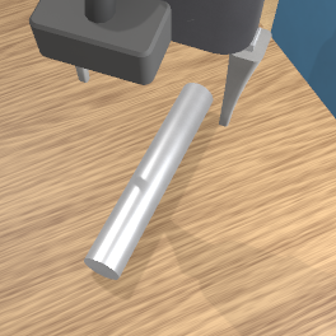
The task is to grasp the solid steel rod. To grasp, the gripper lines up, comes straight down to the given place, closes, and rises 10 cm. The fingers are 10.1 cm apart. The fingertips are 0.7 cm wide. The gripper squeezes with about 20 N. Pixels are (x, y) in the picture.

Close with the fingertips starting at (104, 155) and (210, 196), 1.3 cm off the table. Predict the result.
It's held firmly, and lifts cleanly.
